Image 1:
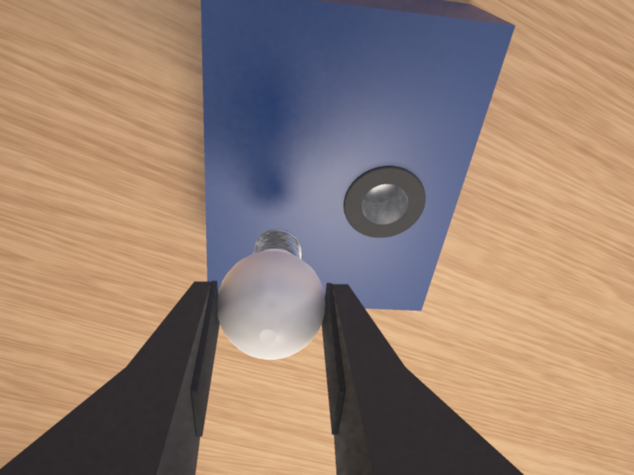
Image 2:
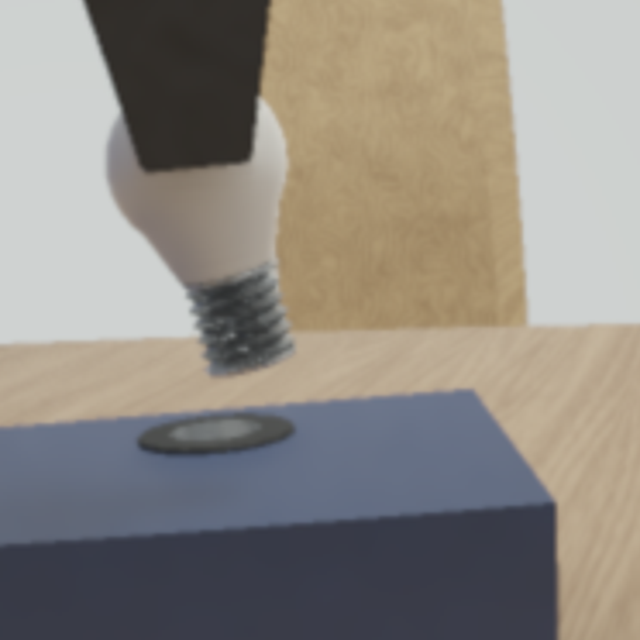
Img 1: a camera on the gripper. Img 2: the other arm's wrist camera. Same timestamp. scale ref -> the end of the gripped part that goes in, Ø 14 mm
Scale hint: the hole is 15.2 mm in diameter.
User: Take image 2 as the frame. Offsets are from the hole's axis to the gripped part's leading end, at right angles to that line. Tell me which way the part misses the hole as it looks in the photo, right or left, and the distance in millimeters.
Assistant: Right, 6.6 millimeters
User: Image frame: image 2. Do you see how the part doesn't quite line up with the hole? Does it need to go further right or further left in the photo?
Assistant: It needs to go further left.
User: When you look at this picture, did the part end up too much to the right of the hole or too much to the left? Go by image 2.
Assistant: right
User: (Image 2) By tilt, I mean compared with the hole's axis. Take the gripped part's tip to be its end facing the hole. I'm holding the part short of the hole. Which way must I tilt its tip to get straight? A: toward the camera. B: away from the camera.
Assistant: A
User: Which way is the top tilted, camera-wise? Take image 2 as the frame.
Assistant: Toward the camera.
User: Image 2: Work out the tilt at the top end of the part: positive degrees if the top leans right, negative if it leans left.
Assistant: -10°
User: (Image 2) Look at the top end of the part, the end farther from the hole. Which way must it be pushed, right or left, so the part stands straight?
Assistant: Right
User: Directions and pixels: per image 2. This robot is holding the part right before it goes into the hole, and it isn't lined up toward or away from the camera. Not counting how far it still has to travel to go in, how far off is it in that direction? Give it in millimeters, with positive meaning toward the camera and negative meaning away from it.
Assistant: +34.4 mm
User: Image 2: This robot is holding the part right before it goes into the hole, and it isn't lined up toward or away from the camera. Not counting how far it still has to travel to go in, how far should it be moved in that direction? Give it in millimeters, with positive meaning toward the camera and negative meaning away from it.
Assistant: -34.4 mm
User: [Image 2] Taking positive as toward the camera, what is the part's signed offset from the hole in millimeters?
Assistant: +34.4 mm
